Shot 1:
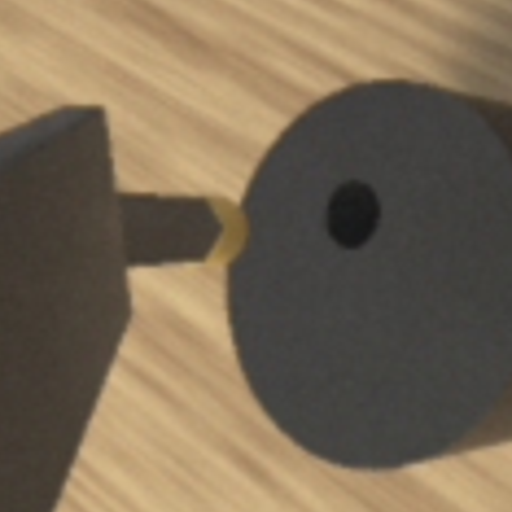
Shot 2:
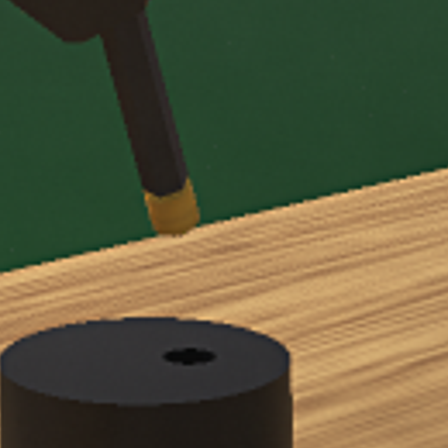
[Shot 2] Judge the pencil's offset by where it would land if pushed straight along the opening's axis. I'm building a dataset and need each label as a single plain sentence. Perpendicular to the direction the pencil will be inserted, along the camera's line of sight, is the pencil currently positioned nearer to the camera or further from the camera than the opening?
It is positioned further from the camera.

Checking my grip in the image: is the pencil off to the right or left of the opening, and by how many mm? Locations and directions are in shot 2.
Left, 1.5 mm

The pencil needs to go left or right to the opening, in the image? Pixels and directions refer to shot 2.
Right

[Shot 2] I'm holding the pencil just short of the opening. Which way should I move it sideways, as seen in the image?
Right.

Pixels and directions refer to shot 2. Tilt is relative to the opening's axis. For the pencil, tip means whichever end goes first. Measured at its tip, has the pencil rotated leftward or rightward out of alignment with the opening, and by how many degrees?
Rightward, 11°

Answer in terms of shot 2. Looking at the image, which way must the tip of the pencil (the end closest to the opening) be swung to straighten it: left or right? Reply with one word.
left

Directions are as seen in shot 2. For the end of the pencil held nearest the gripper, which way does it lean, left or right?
left

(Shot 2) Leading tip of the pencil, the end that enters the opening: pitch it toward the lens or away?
Toward the lens
